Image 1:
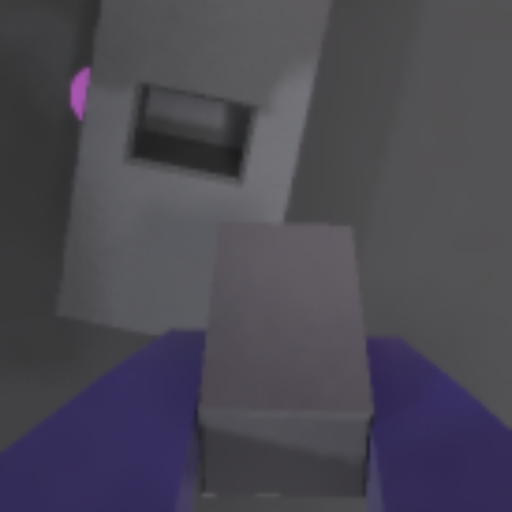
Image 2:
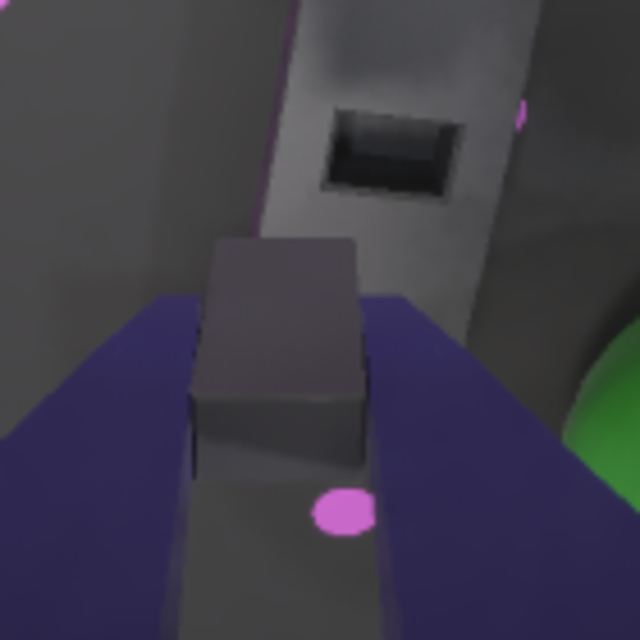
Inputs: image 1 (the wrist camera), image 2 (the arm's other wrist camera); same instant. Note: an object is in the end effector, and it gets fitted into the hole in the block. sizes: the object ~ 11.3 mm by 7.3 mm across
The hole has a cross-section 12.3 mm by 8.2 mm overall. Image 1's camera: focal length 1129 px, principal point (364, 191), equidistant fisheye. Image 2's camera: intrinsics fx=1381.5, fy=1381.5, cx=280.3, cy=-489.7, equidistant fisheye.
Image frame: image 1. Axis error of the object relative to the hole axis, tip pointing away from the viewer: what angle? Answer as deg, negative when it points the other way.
-3
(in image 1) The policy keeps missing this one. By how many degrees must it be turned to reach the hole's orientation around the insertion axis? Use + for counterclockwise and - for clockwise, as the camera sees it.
-9°
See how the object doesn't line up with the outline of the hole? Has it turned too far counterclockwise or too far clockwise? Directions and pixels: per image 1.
counterclockwise
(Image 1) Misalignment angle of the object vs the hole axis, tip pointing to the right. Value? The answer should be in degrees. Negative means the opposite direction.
-2
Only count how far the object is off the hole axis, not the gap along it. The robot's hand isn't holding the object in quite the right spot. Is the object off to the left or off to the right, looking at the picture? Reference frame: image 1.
It's off to the right.
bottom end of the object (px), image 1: (284, 259)
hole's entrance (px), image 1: (190, 134)
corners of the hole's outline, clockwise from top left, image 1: (141, 88), (252, 110), (238, 180), (129, 158)
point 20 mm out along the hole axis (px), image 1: (166, 204)
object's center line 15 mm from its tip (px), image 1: (284, 355)
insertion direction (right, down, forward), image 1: [-0.03, -0.37, 0.93]
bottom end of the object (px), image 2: (286, 274)
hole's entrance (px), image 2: (392, 158)
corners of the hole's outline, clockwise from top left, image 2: (340, 114), (458, 128), (443, 199), (326, 185)
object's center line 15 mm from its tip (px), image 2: (281, 356)
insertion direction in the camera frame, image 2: [-0.01, 0.05, 1.00]
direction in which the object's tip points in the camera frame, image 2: [0.02, 0.11, 0.99]
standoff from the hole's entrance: 27.8 mm
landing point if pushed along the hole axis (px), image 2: (282, 148)
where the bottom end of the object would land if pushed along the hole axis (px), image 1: (291, 151)
